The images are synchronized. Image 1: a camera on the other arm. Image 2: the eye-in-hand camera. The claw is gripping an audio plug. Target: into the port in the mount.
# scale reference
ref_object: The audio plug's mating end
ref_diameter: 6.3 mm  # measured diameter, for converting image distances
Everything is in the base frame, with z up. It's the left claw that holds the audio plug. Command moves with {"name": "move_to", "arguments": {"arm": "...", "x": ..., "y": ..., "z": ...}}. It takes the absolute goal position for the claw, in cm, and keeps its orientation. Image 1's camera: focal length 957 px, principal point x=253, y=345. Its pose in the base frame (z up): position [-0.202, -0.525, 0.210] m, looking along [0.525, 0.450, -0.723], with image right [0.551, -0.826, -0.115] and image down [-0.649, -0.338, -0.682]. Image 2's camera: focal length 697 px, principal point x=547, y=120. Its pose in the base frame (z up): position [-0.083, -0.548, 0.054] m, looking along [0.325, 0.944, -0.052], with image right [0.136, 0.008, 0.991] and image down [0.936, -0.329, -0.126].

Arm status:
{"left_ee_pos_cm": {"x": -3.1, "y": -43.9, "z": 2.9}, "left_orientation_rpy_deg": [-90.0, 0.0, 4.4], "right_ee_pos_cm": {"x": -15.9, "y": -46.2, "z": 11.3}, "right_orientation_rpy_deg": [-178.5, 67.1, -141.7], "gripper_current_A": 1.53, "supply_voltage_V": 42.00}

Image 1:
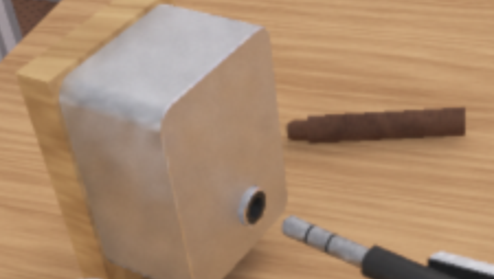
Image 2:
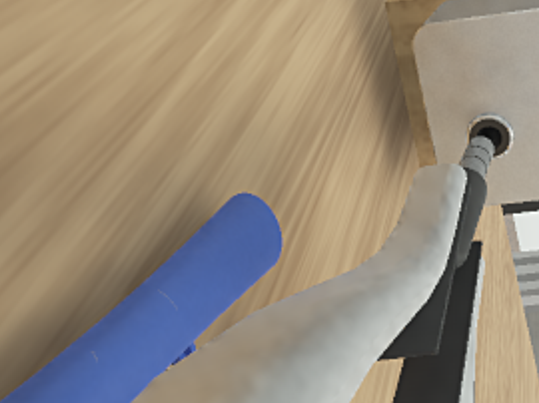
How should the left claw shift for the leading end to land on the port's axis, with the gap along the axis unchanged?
{"name": "move_to", "arguments": {"arm": "left", "x": -2.9, "y": -43.9, "z": 3.0}}

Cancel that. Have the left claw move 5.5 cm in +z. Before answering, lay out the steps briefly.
Now at {"x": -3.1, "y": -43.9, "z": 2.9}
Move by {"x": 0.0, "y": 0.0, "z": 5.5}
x: -3.1 + 0.0 = -3.1
y: -43.9 + 0.0 = -43.9
z: 2.9 + 5.5 = 8.4
Answer: {"name": "move_to", "arguments": {"arm": "left", "x": -3.1, "y": -43.9, "z": 8.4}}
